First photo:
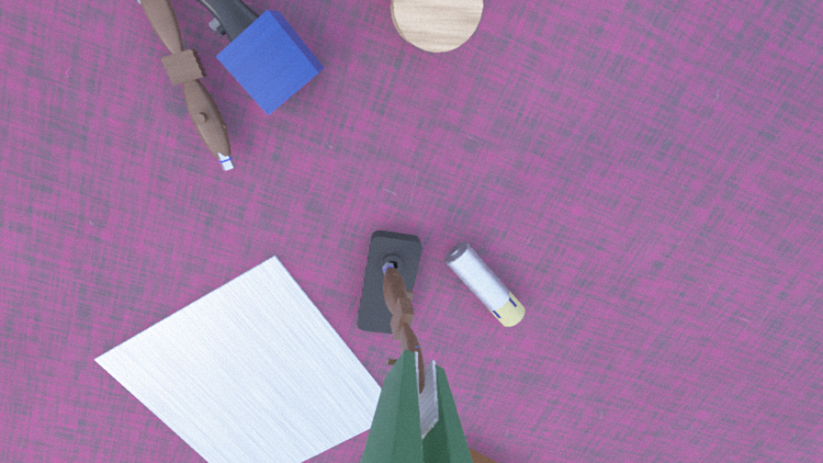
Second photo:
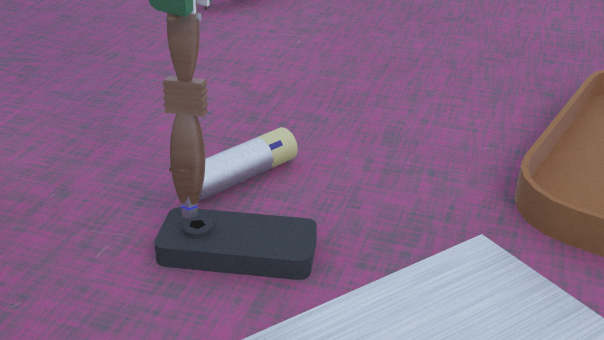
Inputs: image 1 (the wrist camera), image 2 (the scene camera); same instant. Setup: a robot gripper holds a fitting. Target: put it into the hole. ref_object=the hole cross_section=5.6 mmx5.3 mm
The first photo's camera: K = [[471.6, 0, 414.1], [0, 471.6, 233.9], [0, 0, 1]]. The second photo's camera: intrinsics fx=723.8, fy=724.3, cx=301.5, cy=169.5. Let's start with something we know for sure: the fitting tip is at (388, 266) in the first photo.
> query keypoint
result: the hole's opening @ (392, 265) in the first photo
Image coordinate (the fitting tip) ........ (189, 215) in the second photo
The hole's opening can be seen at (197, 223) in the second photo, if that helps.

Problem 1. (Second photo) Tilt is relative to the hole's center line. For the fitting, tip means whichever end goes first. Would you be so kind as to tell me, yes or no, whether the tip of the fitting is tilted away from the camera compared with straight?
No
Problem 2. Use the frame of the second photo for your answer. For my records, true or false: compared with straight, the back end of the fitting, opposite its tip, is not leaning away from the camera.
False
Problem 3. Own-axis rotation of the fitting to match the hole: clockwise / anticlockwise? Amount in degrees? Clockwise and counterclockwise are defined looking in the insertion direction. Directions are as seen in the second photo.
Anticlockwise, 5°
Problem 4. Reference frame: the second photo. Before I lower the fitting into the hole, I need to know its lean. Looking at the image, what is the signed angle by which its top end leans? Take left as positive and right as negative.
-2°
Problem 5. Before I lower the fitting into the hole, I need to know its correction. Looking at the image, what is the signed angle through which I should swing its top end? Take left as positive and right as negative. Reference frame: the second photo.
2°
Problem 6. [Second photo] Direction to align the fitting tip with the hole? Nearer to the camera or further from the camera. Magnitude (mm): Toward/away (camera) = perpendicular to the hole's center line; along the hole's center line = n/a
Further, 2.0 mm
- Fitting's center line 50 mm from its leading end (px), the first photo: (405, 330)
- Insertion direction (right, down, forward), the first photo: [-0.07, -0.40, 0.91]
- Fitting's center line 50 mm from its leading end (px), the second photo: (184, 73)
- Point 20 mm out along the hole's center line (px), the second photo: (193, 174)
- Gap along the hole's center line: 5.1 mm
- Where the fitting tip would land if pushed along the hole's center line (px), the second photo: (190, 227)
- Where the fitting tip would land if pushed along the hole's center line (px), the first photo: (387, 261)
